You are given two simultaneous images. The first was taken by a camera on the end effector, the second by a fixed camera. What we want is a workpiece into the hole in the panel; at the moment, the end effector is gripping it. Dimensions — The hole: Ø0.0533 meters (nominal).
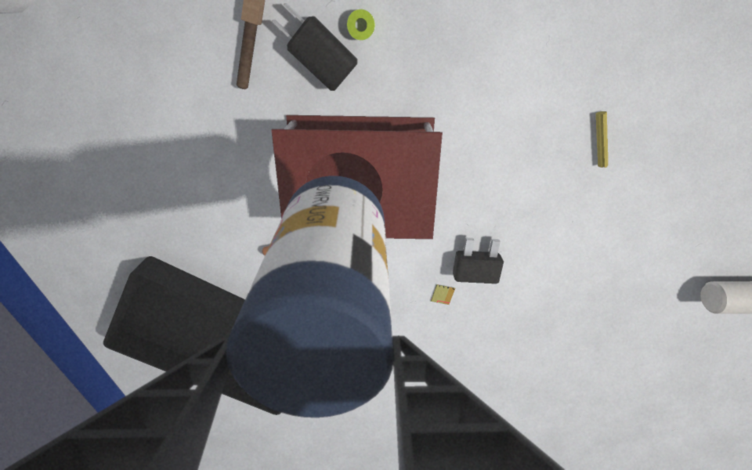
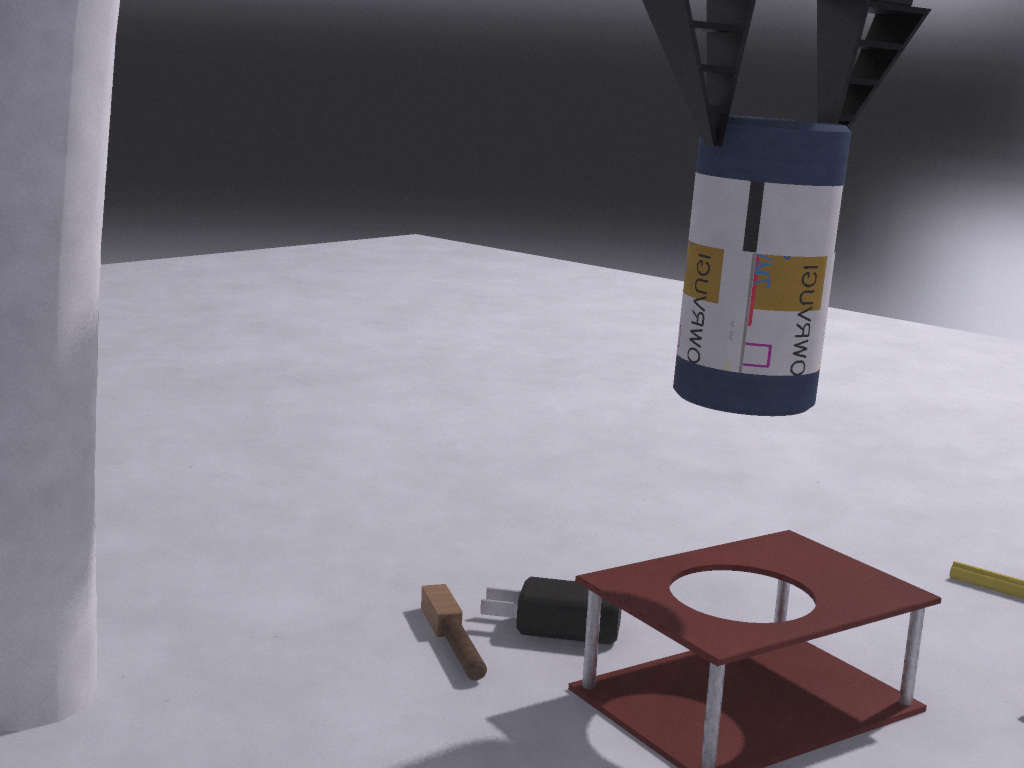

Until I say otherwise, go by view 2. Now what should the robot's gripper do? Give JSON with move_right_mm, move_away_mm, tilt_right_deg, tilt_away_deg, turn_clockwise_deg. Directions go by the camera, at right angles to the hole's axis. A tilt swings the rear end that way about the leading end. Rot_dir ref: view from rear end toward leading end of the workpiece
{"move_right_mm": 6.3, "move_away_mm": -9.4, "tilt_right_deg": -1, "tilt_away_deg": -1, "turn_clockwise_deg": 0}
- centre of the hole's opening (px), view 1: [344, 190]
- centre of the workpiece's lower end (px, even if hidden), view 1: [335, 220]
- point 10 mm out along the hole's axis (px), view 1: [342, 195]
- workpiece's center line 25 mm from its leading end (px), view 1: [331, 244]
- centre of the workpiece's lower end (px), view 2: [742, 399]
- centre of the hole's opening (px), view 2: [742, 592]
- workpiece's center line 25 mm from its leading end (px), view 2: [751, 331]
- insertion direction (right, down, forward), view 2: [-0.05, 0.97, 0.24]
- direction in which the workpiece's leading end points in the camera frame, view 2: [-0.07, 0.97, 0.23]
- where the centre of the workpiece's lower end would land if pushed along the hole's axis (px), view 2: [725, 580]
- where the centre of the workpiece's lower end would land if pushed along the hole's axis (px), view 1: [346, 174]
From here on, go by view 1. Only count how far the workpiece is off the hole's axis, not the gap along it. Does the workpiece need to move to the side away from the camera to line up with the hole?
Yes
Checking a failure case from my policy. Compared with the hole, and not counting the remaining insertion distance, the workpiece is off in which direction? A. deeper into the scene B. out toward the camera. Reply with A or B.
B
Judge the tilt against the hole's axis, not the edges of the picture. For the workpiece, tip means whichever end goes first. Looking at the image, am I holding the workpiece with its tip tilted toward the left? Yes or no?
Yes
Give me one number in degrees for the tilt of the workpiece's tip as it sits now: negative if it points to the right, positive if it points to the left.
+2°
